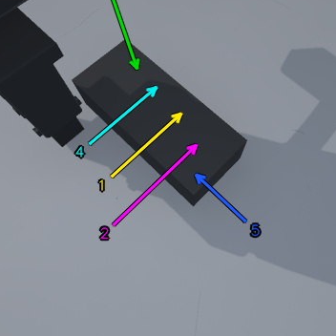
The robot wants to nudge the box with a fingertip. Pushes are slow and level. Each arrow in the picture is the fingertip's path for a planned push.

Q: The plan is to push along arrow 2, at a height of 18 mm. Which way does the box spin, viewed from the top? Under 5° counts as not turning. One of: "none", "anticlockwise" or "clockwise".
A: anticlockwise
